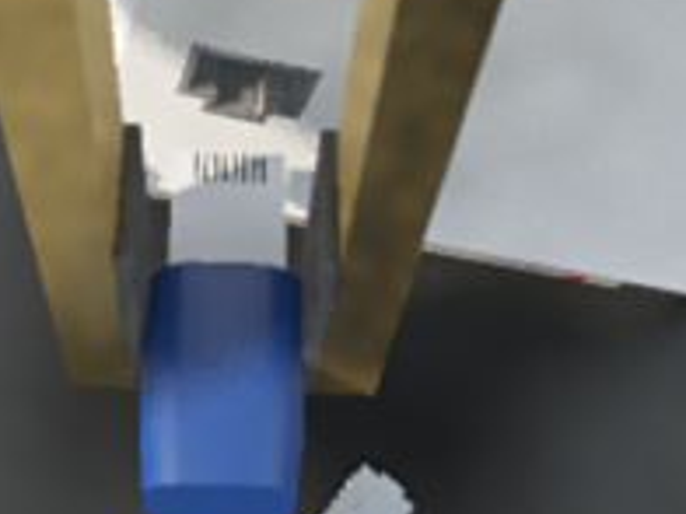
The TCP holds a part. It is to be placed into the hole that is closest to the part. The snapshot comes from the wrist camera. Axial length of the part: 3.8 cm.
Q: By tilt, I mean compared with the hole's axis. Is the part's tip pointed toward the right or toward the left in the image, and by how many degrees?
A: Toward the left, 2°
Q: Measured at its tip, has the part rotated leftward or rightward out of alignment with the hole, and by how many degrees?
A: Leftward, 2°
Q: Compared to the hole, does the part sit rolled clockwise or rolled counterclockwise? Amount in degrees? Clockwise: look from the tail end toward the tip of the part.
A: 13 deg counterclockwise
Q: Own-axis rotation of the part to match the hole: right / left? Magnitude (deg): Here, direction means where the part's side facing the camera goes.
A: 13 deg right
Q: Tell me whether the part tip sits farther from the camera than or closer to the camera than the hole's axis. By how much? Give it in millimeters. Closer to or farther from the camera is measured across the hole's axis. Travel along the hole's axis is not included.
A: 5.7 mm farther
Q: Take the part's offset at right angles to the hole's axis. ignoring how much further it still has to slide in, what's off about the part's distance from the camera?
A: it's too far
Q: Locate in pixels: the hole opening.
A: [247, 82]
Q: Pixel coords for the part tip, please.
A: [230, 167]
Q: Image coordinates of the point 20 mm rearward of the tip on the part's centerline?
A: [224, 336]
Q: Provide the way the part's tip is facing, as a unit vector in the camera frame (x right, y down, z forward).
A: [0.01, -0.90, 0.43]
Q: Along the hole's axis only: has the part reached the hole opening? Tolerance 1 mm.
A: No
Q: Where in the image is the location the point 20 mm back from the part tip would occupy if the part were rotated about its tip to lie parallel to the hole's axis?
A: [216, 335]
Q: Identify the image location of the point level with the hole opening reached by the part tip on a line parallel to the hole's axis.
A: [234, 114]
